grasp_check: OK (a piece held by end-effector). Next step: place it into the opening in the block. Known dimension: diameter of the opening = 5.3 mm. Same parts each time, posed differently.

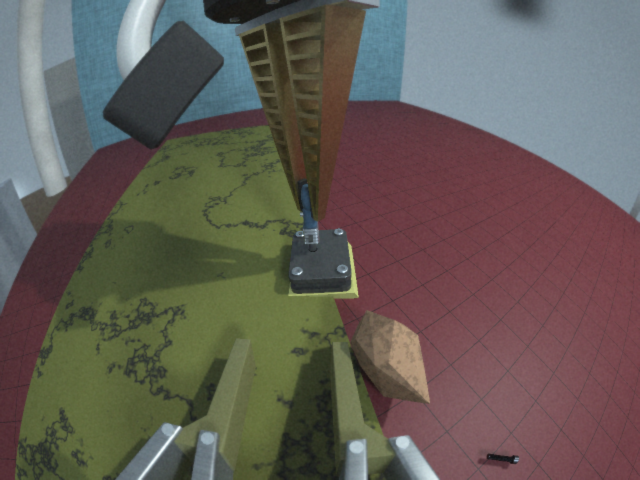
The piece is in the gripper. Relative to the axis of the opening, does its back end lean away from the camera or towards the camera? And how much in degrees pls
0°

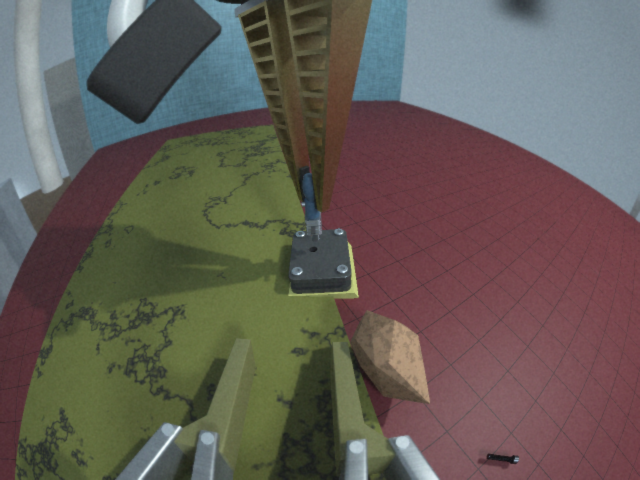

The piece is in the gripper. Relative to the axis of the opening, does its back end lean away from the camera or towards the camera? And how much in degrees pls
7° towards
